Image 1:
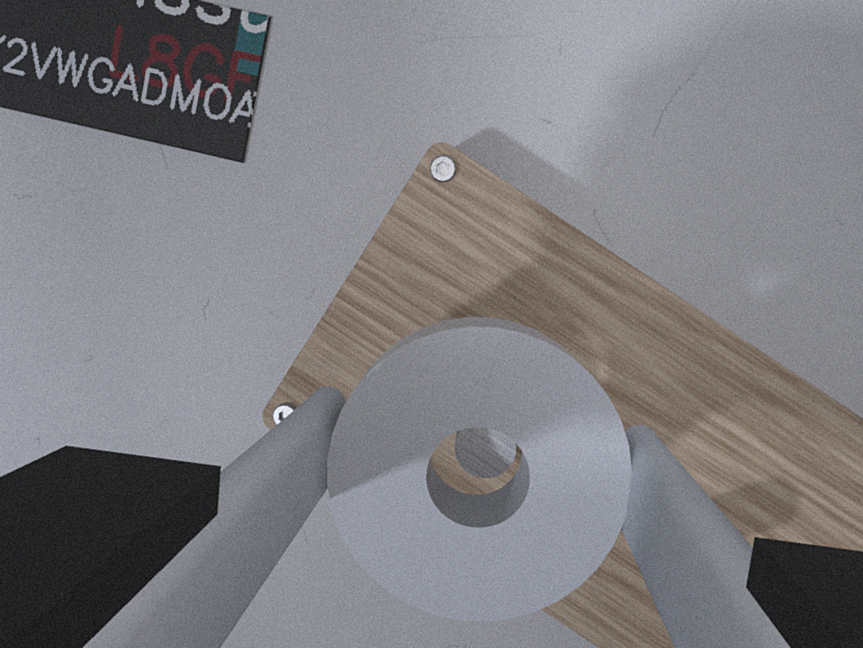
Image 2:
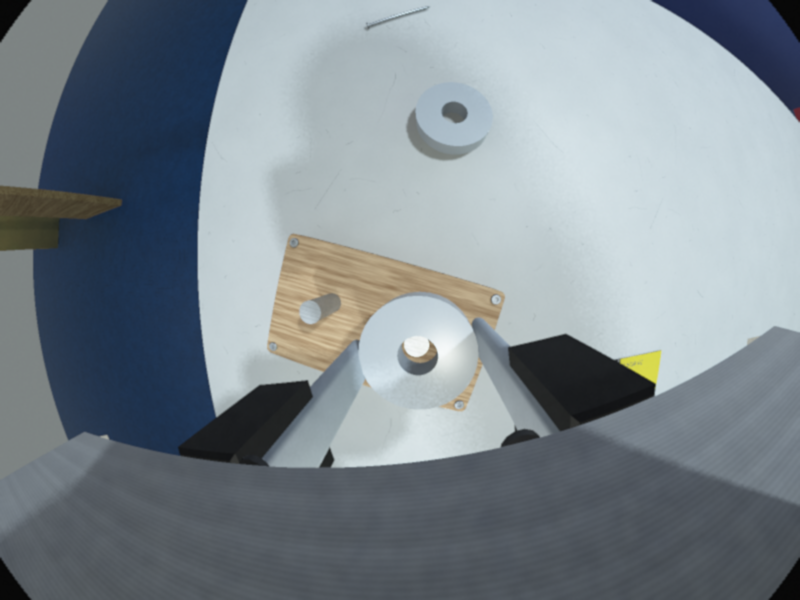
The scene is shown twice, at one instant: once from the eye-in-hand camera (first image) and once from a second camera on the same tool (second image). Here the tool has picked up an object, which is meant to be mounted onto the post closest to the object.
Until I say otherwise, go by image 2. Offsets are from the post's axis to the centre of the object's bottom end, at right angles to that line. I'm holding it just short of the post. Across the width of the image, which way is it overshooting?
To the right.

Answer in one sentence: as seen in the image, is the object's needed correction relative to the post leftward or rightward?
Its needed correction is leftward.

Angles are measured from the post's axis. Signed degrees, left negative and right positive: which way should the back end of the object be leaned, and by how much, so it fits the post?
+2°

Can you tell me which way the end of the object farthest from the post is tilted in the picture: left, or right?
Left
